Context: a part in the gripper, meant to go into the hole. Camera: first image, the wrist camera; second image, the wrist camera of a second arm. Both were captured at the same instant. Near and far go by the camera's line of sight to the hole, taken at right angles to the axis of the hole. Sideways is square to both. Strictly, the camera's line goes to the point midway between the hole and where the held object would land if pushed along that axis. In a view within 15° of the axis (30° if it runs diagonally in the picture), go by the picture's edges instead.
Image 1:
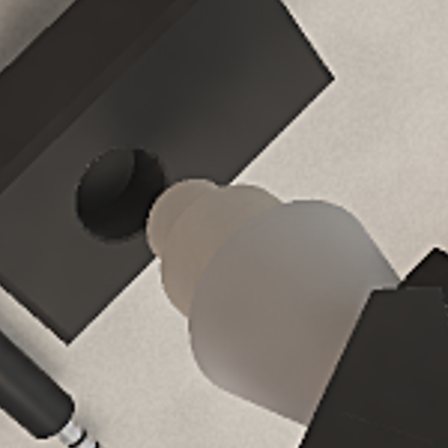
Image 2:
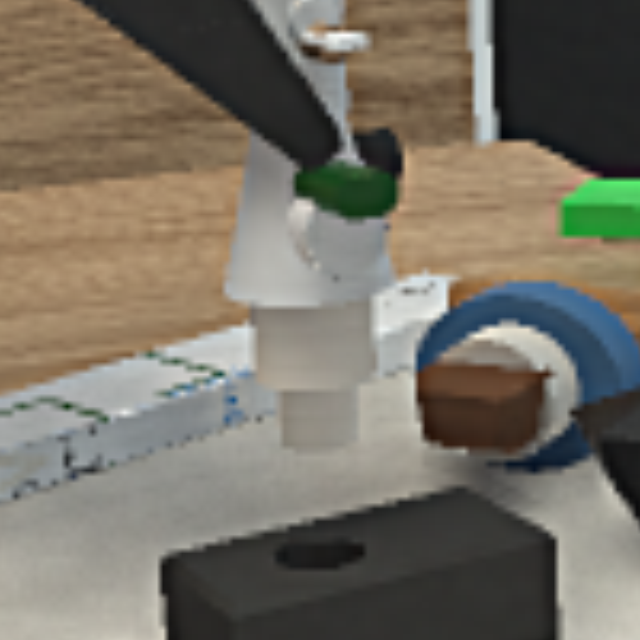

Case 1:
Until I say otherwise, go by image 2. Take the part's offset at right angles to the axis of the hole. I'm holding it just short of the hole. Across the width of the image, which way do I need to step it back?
To the left.
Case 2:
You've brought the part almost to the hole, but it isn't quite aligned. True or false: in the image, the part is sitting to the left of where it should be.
False
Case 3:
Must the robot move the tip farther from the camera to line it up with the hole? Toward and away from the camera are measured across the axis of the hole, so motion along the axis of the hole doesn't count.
no
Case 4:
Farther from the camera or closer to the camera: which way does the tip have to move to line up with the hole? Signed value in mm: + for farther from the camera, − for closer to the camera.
-2.8
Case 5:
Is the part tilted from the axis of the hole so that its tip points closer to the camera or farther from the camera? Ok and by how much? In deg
0°
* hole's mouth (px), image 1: (123, 194)
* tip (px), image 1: (186, 220)
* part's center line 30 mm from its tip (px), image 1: (328, 336)
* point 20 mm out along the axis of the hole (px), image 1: (200, 260)
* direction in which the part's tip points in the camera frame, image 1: [-0.57, -0.45, 0.69]
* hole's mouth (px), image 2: (319, 553)
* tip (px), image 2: (320, 439)
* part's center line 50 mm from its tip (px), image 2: (296, 77)
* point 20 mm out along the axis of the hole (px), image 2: (309, 415)
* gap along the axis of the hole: 15.6 mm
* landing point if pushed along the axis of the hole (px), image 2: (327, 545)
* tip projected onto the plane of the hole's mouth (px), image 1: (127, 172)
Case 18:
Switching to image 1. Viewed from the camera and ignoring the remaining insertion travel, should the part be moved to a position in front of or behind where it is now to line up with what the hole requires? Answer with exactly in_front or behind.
behind
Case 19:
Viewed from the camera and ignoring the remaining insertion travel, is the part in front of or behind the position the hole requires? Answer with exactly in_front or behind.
in_front
